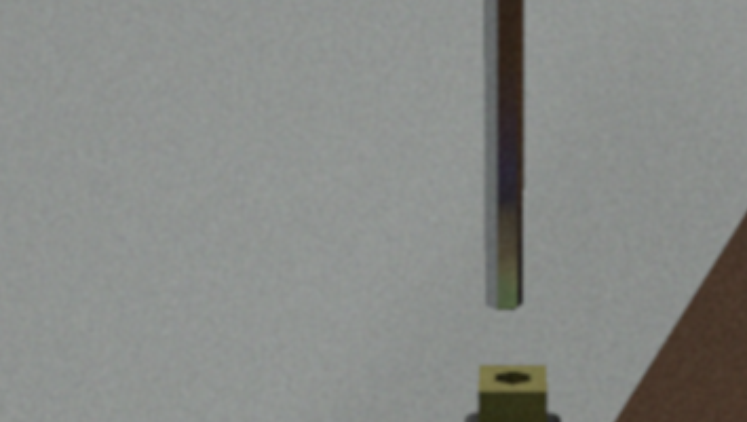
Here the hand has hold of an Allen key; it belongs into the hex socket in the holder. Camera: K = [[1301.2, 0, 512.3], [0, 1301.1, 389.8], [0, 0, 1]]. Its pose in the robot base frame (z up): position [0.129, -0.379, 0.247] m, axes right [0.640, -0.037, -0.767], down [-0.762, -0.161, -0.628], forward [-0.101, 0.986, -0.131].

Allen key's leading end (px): (504, 306)
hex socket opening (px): (512, 377)
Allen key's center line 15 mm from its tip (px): (504, 134)
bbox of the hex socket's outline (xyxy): [495, 371, 530, 384]
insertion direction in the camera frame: [0.00, 0.94, 0.35]
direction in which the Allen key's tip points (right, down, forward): [0.00, 0.95, 0.32]
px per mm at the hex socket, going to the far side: 3.8
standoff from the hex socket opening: 7.2 mm
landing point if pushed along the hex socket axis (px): (504, 383)
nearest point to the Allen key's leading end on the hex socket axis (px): (512, 301)
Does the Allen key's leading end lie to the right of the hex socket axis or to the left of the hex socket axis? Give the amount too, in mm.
0.8 mm left
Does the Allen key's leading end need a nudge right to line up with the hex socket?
yes
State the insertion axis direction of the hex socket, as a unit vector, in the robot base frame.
[-0.75, 0.20, -0.63]
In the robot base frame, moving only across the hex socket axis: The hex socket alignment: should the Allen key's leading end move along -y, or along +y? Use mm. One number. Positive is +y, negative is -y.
+1.4
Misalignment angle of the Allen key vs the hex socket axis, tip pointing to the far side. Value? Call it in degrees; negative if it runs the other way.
-2
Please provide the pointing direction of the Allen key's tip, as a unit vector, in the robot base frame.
[-0.75, 0.17, -0.64]
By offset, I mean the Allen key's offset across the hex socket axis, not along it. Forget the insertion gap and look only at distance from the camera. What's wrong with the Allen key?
Too close to the camera.
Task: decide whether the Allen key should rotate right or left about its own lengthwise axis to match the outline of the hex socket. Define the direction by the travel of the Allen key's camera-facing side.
right
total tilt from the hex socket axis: 2°
